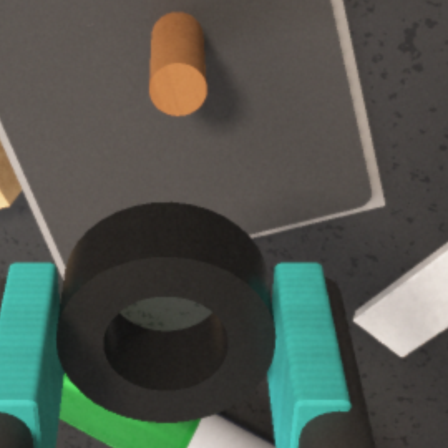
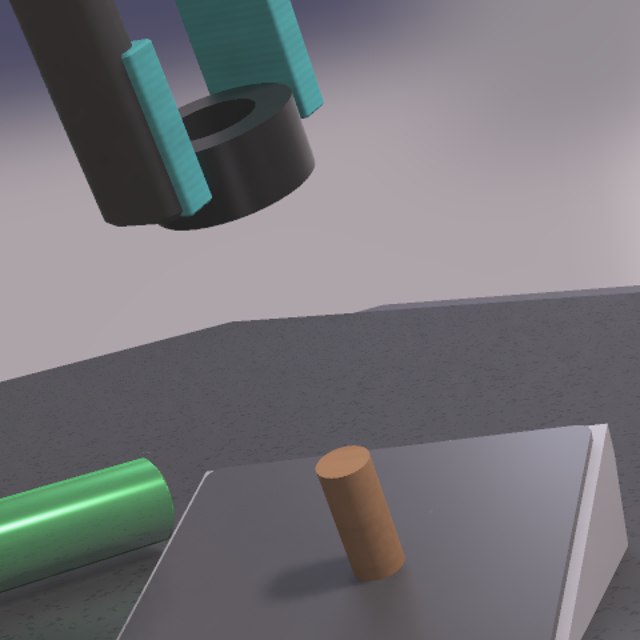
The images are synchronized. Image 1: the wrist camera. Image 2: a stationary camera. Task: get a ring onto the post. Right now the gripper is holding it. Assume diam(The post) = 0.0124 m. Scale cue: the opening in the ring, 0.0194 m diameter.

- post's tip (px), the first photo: [178, 89]
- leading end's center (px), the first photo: [165, 286]
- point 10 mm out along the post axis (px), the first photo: [178, 111]
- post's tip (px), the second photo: [342, 461]
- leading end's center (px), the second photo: [235, 190]
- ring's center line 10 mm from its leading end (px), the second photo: [217, 143]
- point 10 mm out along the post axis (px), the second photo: [329, 423]
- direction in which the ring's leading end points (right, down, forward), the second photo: [0.31, 0.80, 0.52]
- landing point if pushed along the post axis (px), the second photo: [330, 454]
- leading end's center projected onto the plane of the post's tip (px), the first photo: [167, 109]
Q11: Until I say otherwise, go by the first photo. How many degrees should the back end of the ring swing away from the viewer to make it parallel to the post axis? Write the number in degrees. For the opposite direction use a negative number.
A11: -1
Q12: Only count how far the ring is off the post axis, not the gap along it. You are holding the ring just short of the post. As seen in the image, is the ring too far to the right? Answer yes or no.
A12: No
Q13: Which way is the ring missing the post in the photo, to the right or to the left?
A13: It's missing it to the left.
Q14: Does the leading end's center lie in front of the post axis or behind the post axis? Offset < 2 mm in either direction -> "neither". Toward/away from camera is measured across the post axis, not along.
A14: behind
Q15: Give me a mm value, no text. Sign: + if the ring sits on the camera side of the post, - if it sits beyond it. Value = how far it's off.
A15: -4.8
